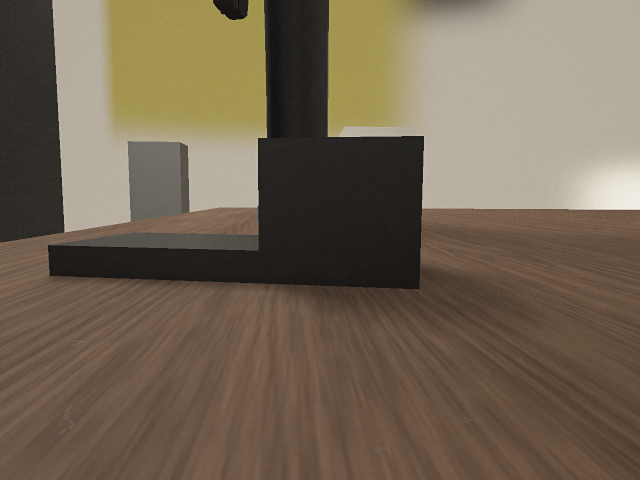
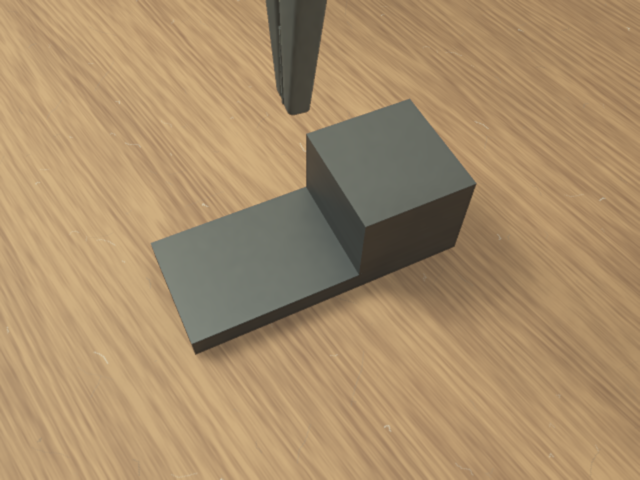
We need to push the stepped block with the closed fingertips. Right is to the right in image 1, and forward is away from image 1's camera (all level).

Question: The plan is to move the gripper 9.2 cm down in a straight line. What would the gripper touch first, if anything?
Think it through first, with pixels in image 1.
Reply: Path of the gripper's tip: (230, 12) to (234, 258)
Height above the table: 9.6 cm to 0.4 cm
After 8.6 cm, a finger hits the stepped block at (242, 242).
Answer: The stepped block
